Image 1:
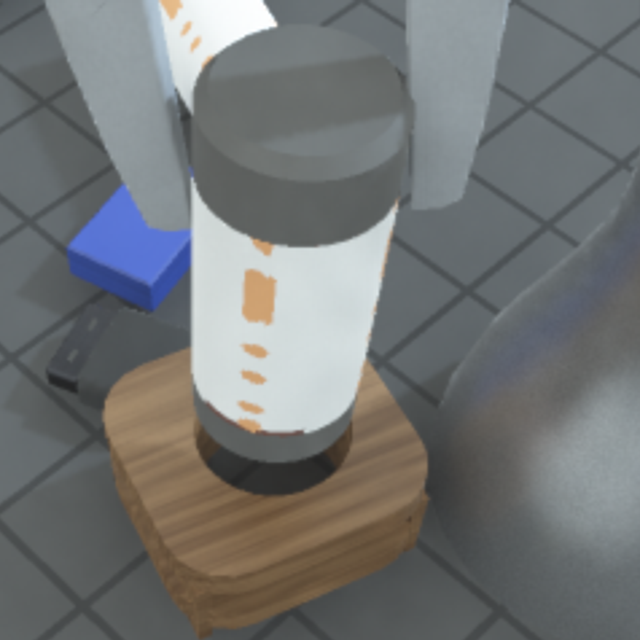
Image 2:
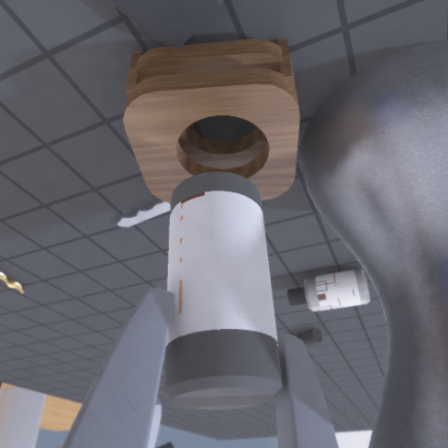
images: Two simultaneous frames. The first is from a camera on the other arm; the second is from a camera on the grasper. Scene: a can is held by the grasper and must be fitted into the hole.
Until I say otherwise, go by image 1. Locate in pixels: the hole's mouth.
(273, 428)
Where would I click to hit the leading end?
(273, 402)
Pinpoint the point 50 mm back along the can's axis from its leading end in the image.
(297, 167)
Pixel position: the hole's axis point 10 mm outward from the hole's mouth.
(274, 395)
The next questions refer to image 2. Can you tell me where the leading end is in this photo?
(215, 197)
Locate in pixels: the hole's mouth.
(222, 152)
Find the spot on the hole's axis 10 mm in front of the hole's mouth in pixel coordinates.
(222, 175)
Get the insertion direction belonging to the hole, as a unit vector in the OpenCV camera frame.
[-0.01, -0.85, 0.53]
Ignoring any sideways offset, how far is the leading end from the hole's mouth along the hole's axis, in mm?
15.0 mm
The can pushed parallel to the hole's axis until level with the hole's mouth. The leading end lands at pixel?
(216, 163)
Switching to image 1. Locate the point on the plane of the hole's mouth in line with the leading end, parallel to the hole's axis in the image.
(270, 452)
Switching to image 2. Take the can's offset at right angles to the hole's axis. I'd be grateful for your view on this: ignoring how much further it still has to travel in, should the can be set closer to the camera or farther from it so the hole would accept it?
closer
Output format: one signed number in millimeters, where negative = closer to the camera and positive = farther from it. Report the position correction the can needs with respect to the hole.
-4.9
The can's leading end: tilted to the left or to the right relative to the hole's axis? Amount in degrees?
Left, 2°
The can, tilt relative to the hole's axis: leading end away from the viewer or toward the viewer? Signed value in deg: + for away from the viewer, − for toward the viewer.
0
